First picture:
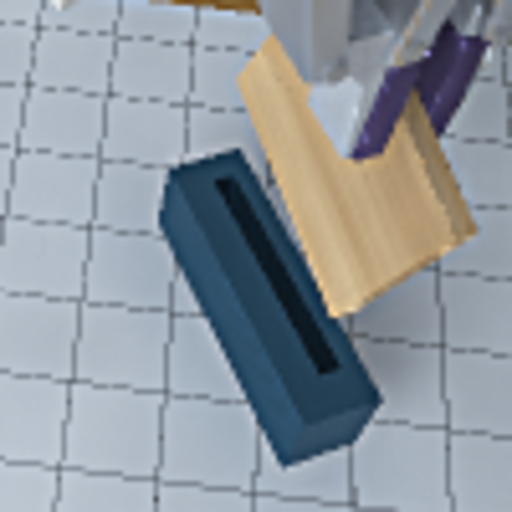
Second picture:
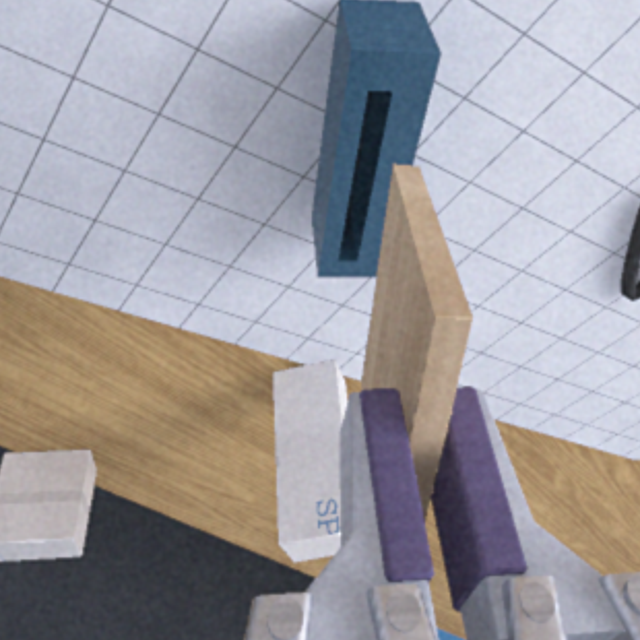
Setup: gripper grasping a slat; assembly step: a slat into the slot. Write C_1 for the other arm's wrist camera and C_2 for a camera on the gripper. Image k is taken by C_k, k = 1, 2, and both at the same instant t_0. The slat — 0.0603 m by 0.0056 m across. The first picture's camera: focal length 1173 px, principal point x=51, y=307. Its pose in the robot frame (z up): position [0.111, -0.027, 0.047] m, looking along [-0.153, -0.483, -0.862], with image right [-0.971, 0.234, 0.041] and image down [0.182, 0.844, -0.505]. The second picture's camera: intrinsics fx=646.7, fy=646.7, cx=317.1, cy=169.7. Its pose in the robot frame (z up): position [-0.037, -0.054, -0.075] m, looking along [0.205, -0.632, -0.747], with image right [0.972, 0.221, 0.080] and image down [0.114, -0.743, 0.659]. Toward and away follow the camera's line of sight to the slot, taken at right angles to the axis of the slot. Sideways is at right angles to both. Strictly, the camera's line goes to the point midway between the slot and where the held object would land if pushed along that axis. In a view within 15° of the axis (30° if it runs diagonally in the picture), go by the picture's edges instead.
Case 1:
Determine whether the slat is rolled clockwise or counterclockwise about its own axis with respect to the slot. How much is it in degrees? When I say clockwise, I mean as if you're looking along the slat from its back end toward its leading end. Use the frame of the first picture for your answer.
0°
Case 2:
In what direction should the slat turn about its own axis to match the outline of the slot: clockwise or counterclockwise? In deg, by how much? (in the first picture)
0°
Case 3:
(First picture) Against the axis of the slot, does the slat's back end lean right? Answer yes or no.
Yes
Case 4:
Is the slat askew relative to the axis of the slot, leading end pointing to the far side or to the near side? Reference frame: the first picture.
Far side
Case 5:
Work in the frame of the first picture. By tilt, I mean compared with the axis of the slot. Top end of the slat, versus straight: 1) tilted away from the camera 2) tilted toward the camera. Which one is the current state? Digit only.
2
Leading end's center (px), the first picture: x=292, y=194
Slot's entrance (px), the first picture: x=274, y=270
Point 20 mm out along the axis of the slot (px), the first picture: x=292, y=225
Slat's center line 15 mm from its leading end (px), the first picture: x=321, y=167
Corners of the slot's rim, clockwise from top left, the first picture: x=213, y=180, x=233, y=174, x=342, y=368, x=319, y=375
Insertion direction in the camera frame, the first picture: [-0.04, 0.51, 0.86]
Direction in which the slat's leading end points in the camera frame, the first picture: [-0.22, 0.30, 0.93]
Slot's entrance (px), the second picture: x=362, y=185
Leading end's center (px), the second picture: x=387, y=282
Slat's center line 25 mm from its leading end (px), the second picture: x=401, y=357
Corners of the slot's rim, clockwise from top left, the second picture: x=367, y=90, x=392, y=91, x=357, y=260, x=337, y=260
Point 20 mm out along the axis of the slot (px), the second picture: x=373, y=241
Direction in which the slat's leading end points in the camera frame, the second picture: [-0.01, -0.43, 0.90]
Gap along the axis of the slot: 31.5 mm
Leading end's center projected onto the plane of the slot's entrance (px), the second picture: x=368, y=189
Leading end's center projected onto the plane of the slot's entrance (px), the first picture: x=265, y=268
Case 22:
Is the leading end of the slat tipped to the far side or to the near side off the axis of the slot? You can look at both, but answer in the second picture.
Far side
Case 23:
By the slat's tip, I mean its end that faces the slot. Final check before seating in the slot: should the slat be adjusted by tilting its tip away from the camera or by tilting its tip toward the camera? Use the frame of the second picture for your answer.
It should be adjusted by tilting its tip 16° toward the camera.
